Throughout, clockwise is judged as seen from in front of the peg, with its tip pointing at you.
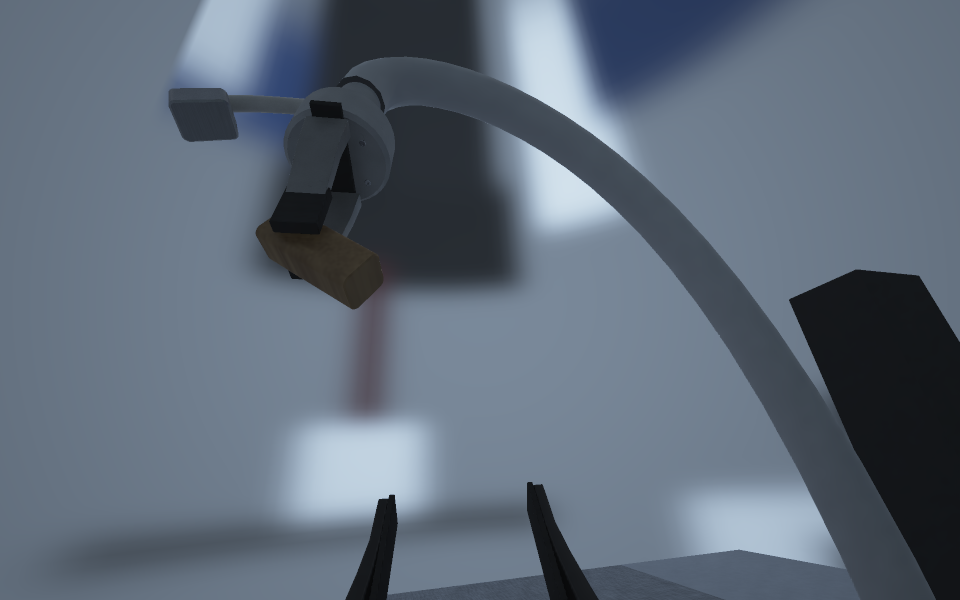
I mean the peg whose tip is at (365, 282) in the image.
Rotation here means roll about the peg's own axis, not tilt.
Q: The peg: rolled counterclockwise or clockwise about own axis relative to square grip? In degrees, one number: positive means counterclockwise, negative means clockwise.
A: 5

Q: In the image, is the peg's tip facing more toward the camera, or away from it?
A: Toward

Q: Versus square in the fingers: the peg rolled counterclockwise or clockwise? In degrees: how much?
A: Counterclockwise, 5°
